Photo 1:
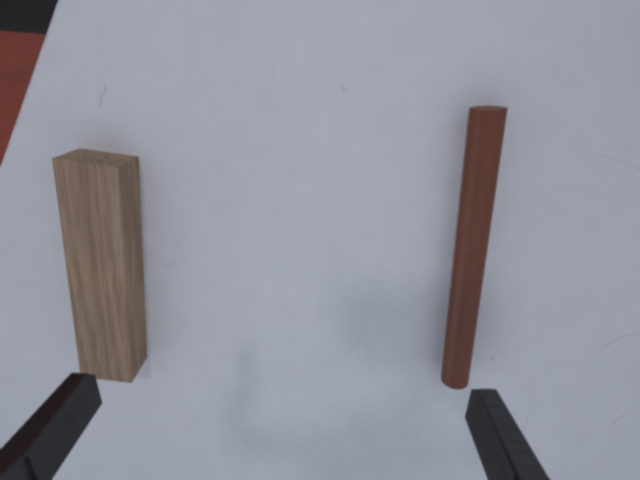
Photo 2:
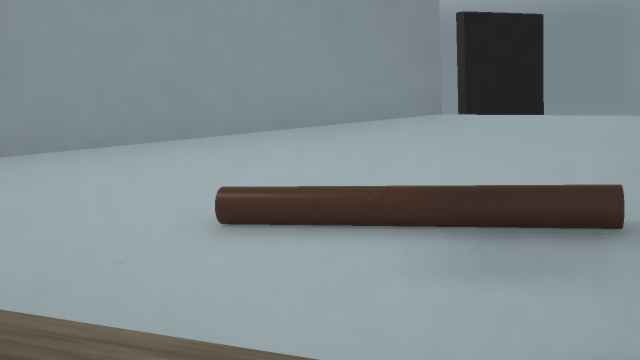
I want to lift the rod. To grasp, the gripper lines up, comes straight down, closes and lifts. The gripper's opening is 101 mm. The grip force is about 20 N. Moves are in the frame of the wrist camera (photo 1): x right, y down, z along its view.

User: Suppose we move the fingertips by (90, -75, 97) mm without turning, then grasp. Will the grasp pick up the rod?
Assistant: No.
